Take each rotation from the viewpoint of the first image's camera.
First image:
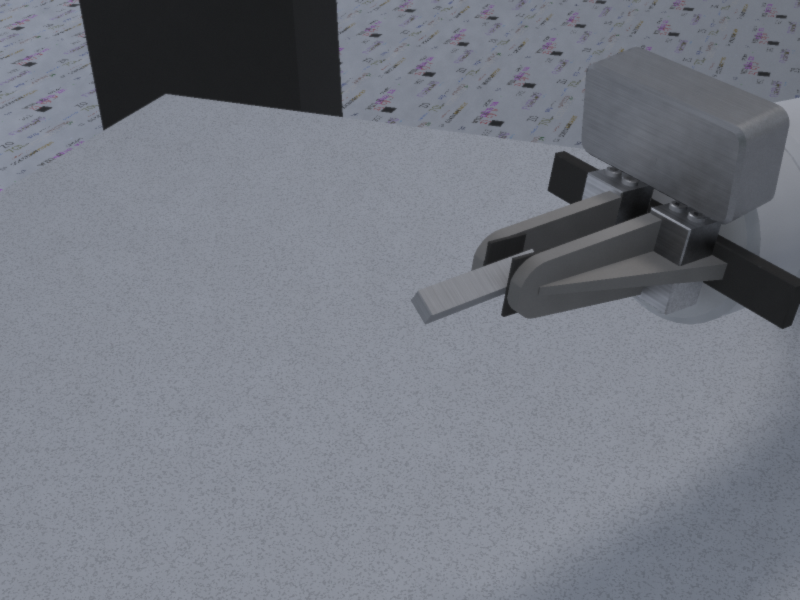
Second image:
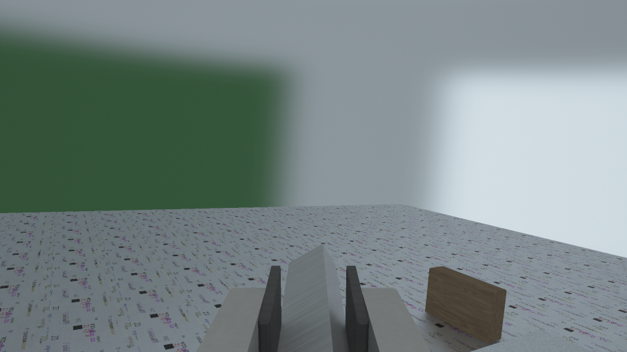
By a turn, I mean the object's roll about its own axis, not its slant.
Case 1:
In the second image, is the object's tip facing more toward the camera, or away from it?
away
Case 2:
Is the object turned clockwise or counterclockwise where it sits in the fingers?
clockwise
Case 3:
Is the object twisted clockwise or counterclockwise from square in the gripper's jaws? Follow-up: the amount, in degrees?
clockwise, 30°
